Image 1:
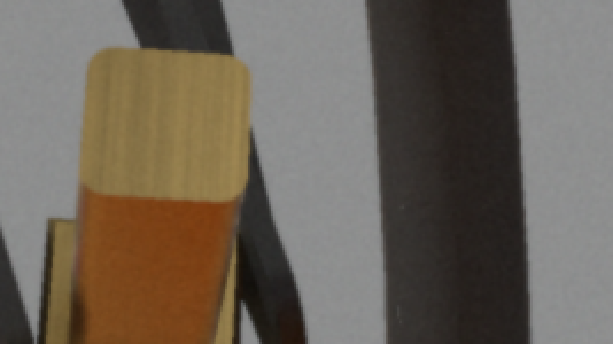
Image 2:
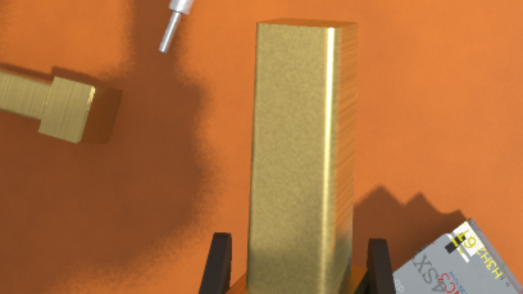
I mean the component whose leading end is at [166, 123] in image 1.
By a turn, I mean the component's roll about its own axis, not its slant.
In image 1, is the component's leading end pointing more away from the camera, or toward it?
Toward

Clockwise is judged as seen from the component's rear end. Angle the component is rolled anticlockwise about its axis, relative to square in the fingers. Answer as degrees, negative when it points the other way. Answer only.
18.4
